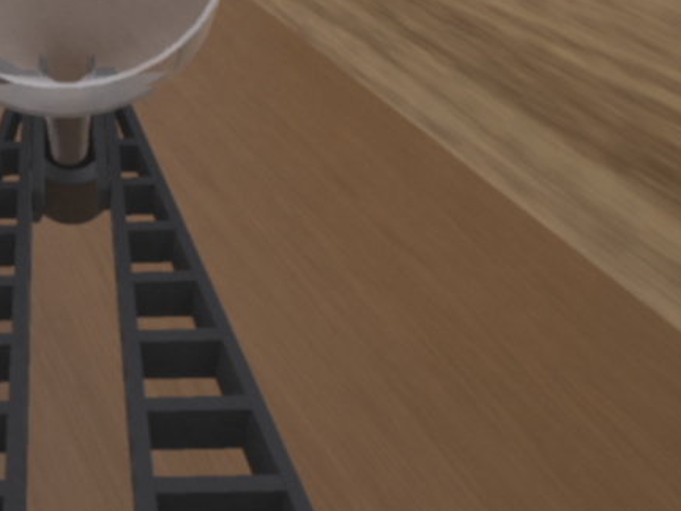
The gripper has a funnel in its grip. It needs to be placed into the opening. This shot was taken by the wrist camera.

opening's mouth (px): (71, 138)
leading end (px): (69, 148)
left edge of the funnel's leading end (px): (51, 148)
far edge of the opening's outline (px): (70, 108)
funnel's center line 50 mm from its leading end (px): (66, 51)
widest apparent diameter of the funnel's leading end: 35 px
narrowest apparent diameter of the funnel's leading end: 33 px
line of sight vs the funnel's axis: 21°
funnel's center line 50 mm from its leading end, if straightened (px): (67, 51)
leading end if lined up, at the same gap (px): (71, 138)
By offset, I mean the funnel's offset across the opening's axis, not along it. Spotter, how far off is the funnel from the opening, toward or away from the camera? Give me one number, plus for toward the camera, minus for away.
+2.6 mm
